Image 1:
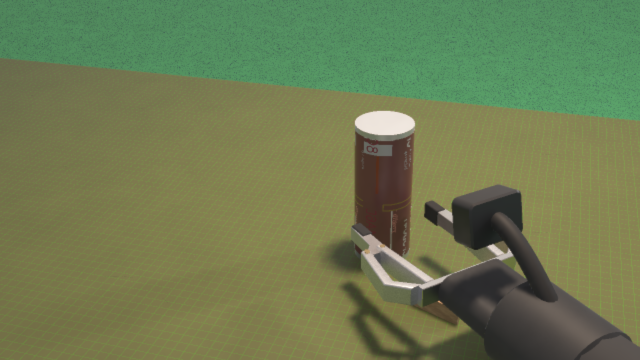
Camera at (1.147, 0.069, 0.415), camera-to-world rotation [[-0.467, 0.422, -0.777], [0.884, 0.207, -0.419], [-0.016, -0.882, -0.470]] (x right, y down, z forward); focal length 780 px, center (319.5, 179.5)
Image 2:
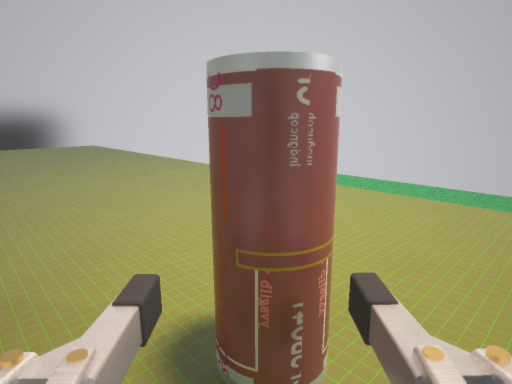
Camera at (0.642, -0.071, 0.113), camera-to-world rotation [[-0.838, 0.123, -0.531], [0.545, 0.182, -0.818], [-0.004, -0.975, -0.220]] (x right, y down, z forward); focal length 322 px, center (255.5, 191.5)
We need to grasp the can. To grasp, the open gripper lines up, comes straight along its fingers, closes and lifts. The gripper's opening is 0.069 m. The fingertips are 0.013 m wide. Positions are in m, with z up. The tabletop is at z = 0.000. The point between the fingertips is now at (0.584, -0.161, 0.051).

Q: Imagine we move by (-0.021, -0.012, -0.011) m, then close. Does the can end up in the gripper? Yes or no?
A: Yes

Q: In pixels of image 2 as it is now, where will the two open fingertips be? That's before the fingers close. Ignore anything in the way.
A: (201, 289) and (357, 288)

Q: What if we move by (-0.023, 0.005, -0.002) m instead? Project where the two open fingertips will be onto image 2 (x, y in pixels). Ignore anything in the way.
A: (222, 286) and (396, 285)

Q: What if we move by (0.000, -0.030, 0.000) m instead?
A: (141, 264) and (296, 263)

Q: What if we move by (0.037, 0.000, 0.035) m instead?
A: (24, 219) and (268, 217)

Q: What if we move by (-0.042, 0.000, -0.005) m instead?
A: (256, 277) and (412, 276)

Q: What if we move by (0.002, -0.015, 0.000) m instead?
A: (146, 278) and (317, 277)

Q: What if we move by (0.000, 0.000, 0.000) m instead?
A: (161, 294) and (349, 292)

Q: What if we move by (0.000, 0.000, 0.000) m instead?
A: (161, 293) and (348, 292)

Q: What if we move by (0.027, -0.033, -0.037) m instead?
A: (80, 355) and (240, 354)
